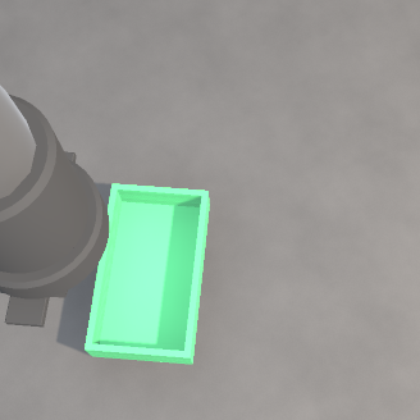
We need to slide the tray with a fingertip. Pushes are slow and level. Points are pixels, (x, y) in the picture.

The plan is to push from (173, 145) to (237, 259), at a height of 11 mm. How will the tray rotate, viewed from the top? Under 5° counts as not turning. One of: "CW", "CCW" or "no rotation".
CW

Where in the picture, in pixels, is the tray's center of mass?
(152, 273)

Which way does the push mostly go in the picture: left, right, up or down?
down
